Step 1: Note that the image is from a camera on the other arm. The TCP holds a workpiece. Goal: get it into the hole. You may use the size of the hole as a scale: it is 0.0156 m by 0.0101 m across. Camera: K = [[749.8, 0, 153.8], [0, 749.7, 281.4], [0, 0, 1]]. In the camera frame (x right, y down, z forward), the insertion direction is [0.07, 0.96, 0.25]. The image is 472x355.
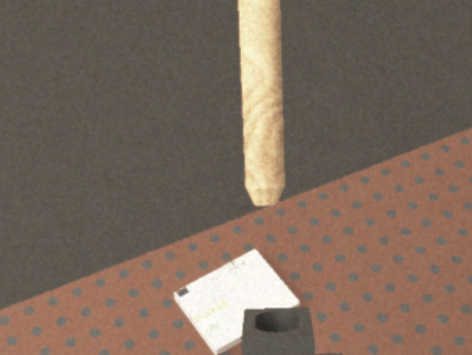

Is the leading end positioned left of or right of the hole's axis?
Left
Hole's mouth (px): (276, 321)
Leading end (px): (266, 202)
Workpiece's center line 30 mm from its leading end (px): (261, 58)
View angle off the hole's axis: 72°
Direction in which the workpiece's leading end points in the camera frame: [0.07, 0.96, 0.25]
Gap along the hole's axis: 27.3 mm
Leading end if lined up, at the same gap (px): (273, 201)
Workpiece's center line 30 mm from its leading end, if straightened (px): (261, 58)
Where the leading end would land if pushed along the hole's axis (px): (270, 322)
